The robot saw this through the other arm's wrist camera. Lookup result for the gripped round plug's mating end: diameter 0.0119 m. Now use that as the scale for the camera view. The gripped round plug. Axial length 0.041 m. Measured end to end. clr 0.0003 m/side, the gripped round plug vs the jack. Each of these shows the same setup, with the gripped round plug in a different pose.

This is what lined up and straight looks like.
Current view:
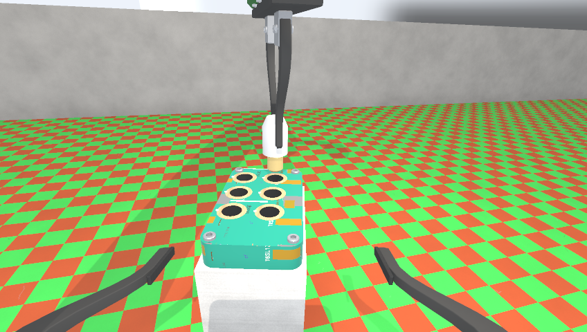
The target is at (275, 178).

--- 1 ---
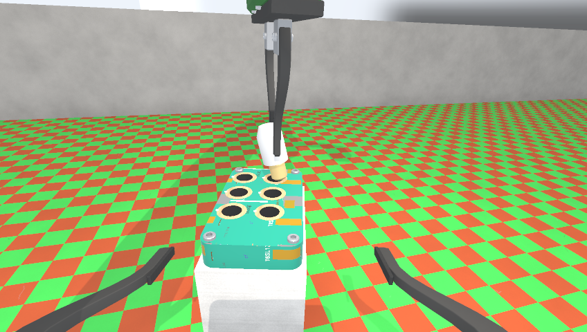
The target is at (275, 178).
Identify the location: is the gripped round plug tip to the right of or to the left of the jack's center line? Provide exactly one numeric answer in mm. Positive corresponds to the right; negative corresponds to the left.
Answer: +3.7
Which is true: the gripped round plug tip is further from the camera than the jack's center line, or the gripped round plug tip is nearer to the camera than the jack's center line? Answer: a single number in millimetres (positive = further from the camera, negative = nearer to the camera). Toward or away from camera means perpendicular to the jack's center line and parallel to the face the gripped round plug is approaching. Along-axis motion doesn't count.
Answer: -6.6
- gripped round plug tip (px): (280, 178)
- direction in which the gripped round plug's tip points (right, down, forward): [0.20, 0.91, 0.37]

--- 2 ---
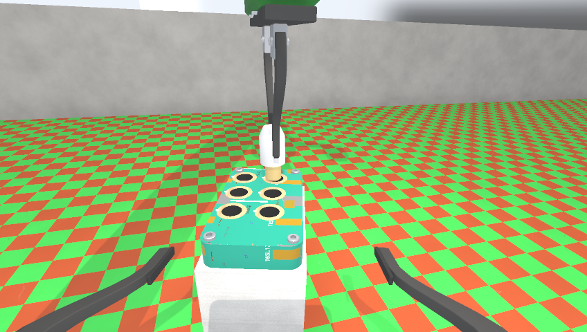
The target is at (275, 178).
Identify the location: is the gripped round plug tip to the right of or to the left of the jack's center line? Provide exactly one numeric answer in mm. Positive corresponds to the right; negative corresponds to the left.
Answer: -1.4
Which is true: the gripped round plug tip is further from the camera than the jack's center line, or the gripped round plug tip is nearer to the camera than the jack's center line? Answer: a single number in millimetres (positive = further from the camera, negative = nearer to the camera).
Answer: -3.4
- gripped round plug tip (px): (273, 179)
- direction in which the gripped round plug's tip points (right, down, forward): [0.00, 0.91, 0.41]

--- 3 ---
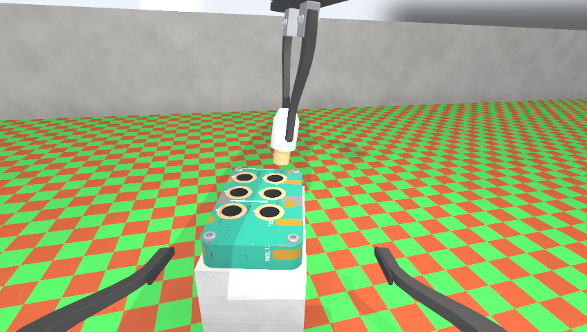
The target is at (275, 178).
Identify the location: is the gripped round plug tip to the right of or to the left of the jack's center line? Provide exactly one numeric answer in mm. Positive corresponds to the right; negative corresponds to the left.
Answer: +4.1
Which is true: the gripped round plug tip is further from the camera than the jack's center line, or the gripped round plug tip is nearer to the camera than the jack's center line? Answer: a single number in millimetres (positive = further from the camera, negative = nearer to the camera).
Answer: -1.3
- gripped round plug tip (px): (280, 164)
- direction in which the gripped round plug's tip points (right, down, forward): [-0.14, 0.91, 0.39]

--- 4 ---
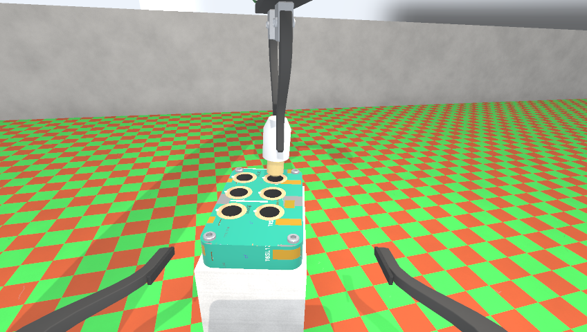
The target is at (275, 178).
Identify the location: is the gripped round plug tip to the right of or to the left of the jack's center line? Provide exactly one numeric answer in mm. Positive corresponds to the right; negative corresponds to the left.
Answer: -0.2
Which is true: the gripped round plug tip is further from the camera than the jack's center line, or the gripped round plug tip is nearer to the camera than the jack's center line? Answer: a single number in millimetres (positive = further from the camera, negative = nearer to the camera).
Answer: -12.8
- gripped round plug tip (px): (275, 173)
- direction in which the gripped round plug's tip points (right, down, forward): [-0.08, 0.89, 0.46]

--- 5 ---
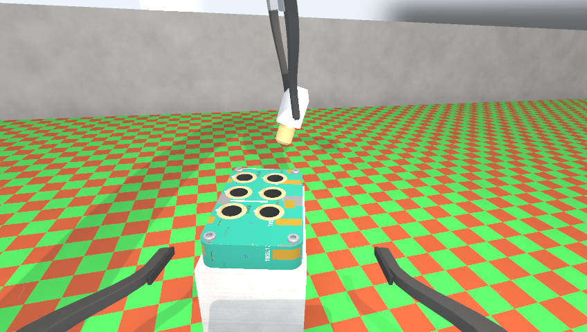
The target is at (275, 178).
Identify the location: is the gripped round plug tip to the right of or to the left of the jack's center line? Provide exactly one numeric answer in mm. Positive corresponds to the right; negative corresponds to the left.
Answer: +5.4
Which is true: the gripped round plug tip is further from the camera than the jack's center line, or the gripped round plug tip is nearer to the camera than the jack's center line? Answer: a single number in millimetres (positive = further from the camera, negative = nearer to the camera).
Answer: 0.0
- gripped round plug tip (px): (282, 143)
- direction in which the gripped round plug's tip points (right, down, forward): [-0.30, 0.93, 0.22]

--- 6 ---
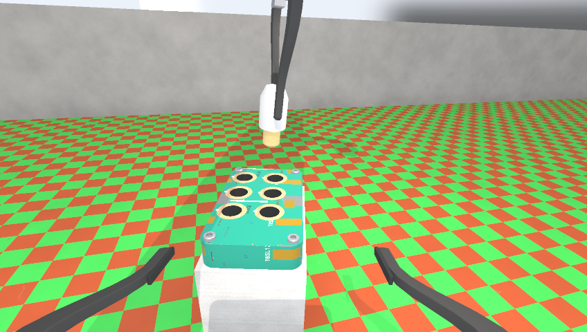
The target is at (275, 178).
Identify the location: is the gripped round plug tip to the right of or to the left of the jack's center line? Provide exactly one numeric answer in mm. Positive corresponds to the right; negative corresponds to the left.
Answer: -3.0
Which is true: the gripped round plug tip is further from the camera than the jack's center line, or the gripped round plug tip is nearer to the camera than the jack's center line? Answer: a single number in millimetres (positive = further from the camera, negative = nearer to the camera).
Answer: -5.8
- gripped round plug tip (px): (270, 144)
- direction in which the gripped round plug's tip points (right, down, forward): [-0.11, 0.86, 0.50]

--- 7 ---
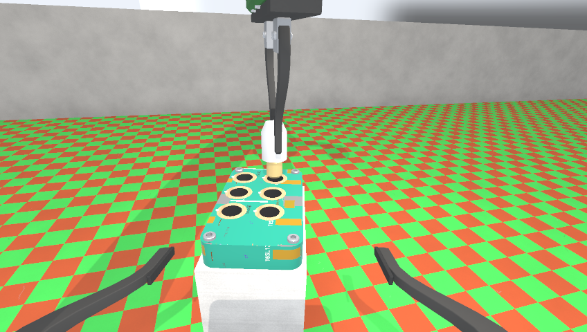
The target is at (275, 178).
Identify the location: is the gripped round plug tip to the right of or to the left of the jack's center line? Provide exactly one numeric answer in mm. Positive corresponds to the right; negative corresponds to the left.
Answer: -0.4
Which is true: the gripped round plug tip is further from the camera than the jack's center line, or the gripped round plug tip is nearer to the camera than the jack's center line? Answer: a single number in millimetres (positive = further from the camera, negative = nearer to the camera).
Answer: -4.4
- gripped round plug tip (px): (274, 176)
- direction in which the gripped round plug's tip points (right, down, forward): [-0.01, 0.94, 0.35]
